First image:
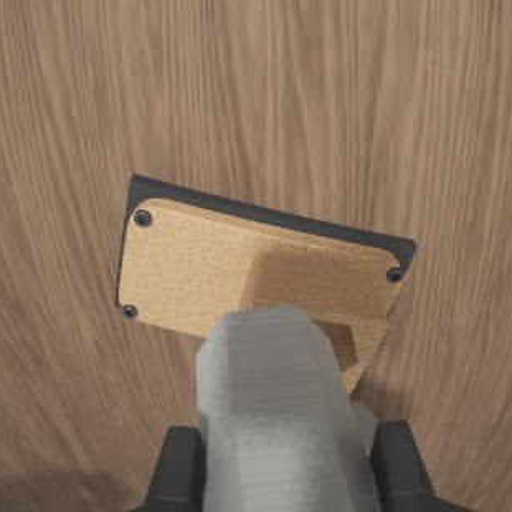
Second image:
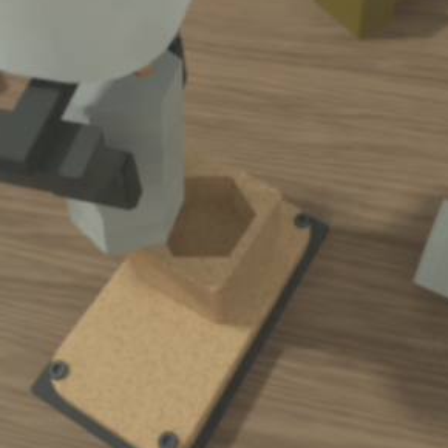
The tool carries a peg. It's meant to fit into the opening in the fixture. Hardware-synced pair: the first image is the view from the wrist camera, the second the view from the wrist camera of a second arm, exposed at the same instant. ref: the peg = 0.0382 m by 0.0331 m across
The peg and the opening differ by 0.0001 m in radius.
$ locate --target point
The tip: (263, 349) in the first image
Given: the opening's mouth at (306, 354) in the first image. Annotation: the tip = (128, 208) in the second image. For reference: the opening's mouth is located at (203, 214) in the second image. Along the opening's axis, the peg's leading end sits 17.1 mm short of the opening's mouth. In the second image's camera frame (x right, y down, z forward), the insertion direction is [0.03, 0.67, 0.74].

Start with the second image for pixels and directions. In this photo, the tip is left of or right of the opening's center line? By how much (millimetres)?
25.0 mm left
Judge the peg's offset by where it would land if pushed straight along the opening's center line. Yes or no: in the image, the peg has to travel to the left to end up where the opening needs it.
No
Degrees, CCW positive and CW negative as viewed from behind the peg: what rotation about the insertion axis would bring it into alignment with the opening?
-17°
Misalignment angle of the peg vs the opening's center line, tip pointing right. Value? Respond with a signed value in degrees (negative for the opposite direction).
-6
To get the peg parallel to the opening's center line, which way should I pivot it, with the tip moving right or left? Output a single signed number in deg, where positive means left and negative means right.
-6
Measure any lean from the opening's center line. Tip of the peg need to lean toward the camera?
No
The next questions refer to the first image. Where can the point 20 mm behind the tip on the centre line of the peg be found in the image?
(273, 405)
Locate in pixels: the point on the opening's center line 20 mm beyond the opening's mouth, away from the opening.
(309, 400)
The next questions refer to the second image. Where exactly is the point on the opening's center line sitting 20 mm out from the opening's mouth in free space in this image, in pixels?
(199, 184)
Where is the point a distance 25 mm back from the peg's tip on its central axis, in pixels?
(123, 158)
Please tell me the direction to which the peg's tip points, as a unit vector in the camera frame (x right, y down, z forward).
[-0.05, 0.75, 0.66]
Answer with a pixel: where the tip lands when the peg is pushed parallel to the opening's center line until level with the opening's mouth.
(135, 234)
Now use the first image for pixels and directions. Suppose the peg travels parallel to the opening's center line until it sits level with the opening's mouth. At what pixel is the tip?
(264, 310)
